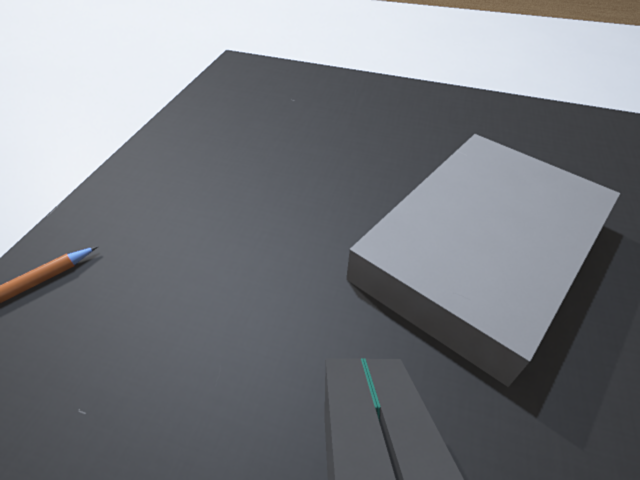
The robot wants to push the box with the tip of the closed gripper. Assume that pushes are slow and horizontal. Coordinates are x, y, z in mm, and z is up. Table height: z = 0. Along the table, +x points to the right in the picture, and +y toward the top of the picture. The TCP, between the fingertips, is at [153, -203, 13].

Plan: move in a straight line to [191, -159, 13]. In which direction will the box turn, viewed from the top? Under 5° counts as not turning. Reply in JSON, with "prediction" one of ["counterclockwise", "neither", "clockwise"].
{"prediction": "neither"}

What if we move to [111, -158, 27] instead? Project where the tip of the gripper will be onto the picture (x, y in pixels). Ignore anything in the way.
[260, 271]
